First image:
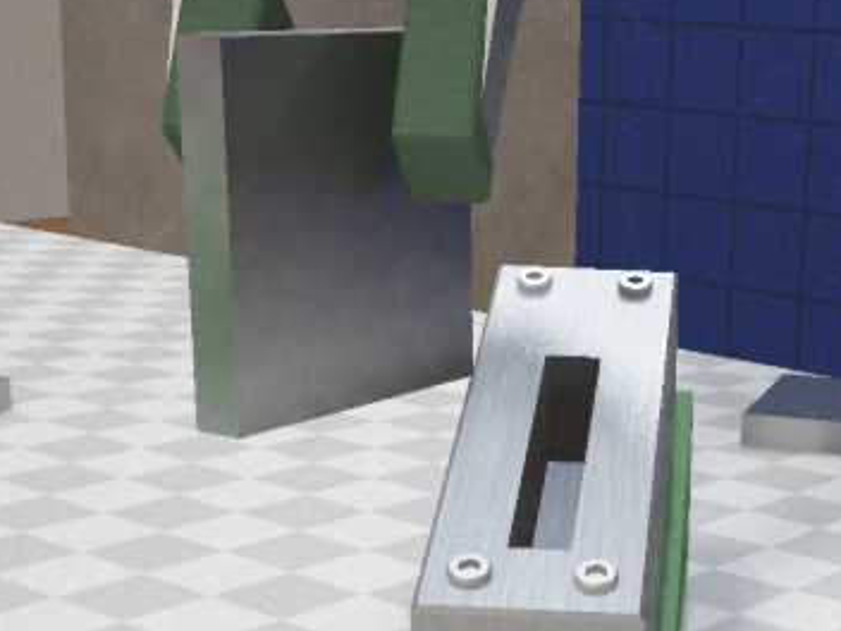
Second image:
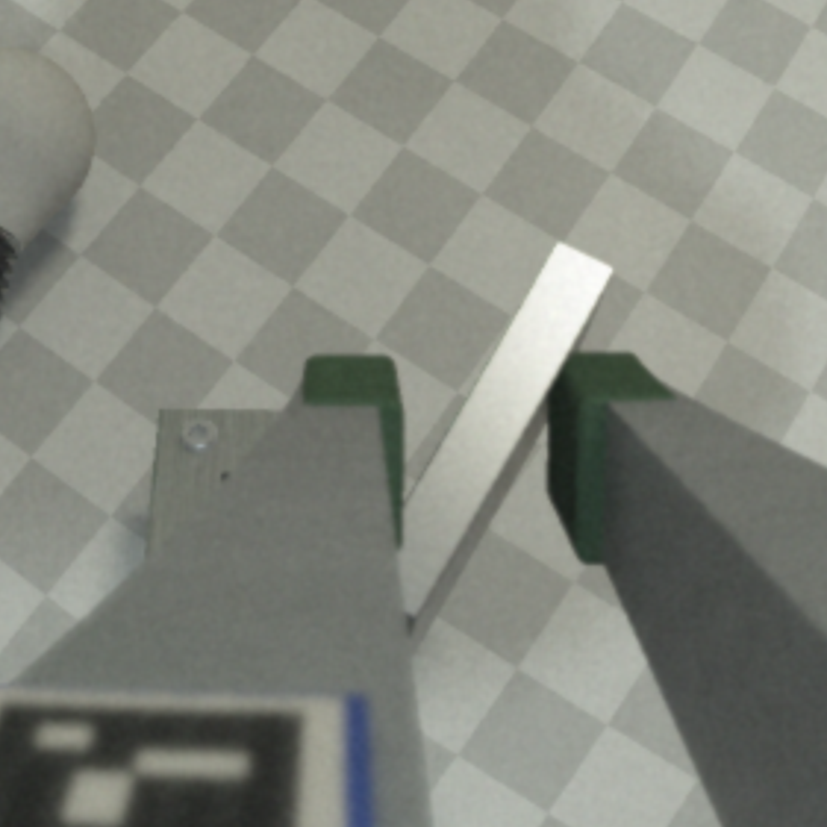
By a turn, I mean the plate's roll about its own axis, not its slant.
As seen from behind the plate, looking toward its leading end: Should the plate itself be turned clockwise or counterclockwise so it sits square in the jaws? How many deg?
counterclockwise, 30°
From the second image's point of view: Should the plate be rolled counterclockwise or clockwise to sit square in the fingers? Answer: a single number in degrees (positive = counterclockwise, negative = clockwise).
+30
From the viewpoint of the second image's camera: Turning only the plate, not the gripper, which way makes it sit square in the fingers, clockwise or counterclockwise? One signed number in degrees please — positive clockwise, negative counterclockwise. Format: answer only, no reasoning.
-30
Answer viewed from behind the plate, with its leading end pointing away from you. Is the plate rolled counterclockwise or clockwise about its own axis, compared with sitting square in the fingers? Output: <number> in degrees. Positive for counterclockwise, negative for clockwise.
-30
